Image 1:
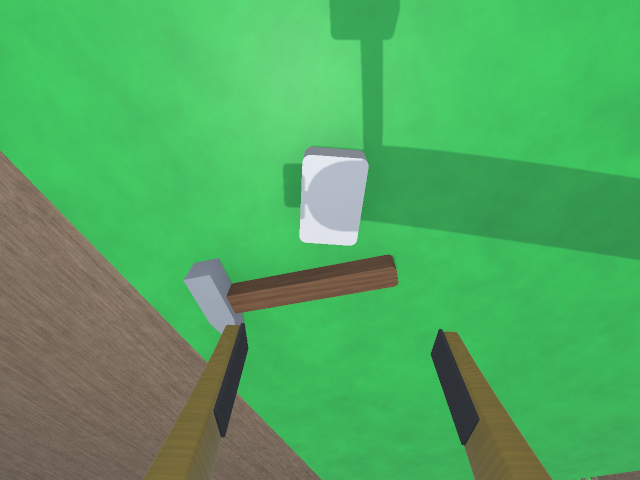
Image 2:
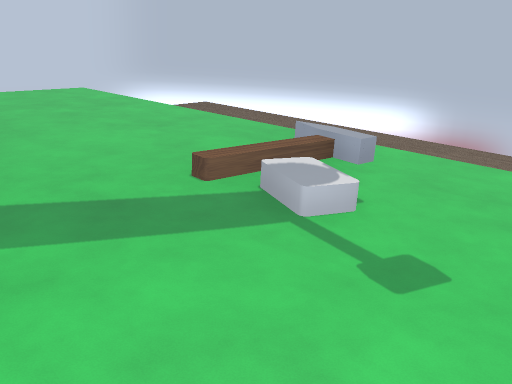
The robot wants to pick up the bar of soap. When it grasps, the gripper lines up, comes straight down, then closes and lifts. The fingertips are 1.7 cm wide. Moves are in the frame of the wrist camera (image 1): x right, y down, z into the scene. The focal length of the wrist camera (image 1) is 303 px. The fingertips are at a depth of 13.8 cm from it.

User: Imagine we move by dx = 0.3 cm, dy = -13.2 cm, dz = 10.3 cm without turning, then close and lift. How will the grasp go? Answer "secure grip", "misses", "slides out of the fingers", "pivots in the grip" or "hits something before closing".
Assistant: misses

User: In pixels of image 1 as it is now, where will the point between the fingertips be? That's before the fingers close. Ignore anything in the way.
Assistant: (335, 129)

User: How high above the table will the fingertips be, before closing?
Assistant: 1.2 cm
